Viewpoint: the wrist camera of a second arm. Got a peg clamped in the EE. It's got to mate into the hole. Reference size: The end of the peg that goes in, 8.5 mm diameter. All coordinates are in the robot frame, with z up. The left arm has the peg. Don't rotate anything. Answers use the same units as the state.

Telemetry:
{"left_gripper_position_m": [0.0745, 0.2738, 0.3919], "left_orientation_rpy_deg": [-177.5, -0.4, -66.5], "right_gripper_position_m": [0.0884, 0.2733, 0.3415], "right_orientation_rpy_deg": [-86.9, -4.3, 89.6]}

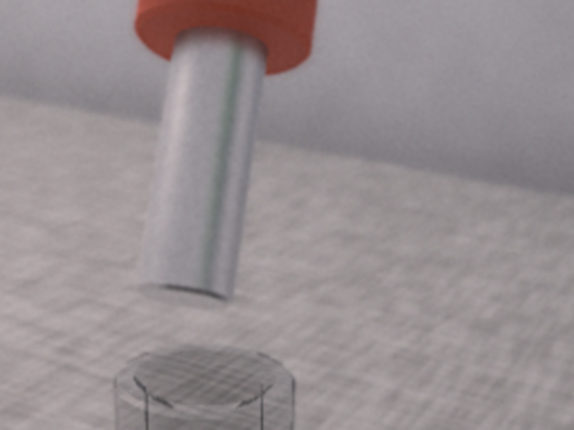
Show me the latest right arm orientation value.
[-86.9, -4.3, 89.6]
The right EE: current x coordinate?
0.0884 m
